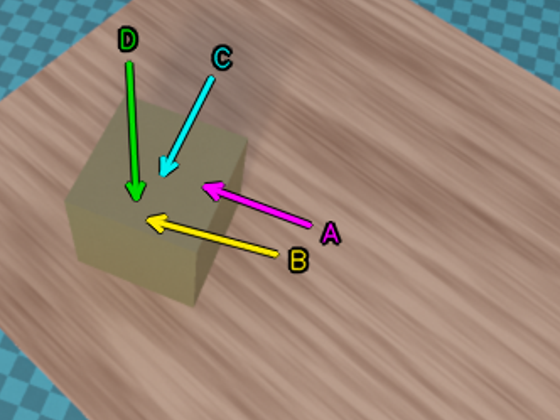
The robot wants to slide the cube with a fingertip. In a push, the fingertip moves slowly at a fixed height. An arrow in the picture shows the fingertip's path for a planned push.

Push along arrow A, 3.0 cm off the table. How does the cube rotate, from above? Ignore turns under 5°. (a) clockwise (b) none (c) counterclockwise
c
